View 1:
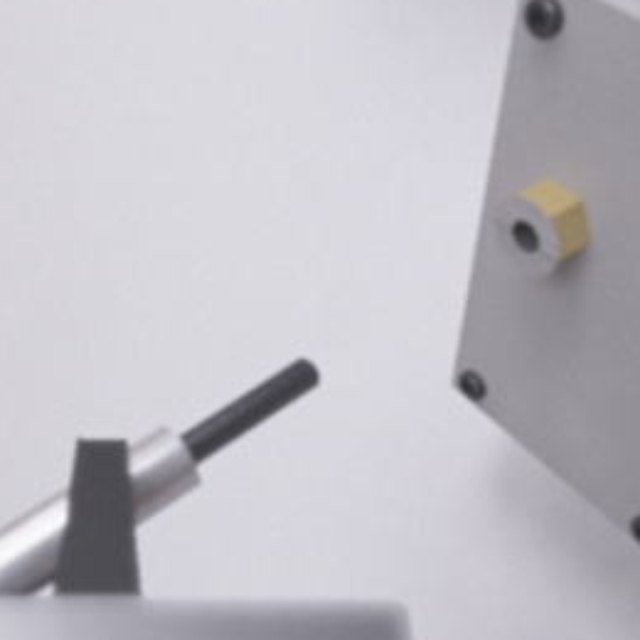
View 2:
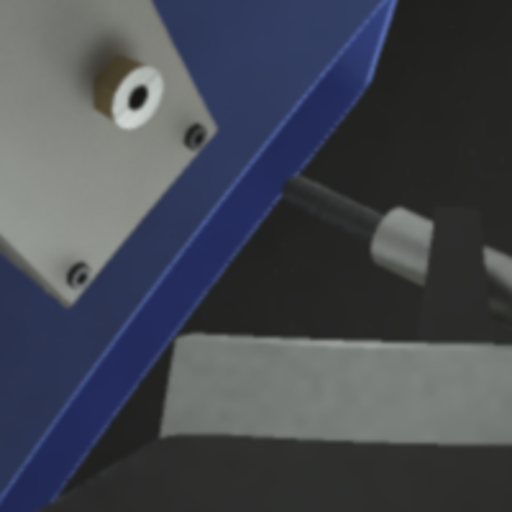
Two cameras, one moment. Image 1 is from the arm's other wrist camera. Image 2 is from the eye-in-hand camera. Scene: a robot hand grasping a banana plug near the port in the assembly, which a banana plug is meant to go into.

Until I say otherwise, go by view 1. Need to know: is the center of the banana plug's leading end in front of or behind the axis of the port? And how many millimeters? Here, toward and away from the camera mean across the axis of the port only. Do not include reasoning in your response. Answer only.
1 mm behind

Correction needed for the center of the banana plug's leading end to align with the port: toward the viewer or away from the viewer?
Toward

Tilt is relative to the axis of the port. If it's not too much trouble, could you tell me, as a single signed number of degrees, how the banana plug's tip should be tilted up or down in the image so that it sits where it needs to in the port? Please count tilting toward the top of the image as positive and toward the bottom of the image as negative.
-4°

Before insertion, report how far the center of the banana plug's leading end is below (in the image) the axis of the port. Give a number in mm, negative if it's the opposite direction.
1

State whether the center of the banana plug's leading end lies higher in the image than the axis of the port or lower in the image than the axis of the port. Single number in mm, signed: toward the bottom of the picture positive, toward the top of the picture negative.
1

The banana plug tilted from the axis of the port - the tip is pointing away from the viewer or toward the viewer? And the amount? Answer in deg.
6° toward

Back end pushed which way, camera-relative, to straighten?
Toward the camera.
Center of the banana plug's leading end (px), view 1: [313, 368]
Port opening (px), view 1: [525, 236]
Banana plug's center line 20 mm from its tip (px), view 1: [165, 465]
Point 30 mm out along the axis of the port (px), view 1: [331, 344]
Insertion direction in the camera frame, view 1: [0.83, -0.44, 0.34]
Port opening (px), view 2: [137, 97]
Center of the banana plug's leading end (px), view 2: [288, 186]
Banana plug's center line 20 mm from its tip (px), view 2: [403, 242]
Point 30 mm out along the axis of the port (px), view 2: [278, 180]
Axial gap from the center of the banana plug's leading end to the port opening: 33 mm
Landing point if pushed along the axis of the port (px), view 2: [131, 94]
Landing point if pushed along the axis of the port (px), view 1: [527, 249]

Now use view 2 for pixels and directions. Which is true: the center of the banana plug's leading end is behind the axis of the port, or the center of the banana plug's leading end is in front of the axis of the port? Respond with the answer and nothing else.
In front

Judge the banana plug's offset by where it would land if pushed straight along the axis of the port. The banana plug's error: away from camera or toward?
Toward the camera.

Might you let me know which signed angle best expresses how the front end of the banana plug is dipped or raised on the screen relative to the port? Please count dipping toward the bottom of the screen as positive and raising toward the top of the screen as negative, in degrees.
+3°

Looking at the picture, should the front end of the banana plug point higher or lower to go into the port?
higher
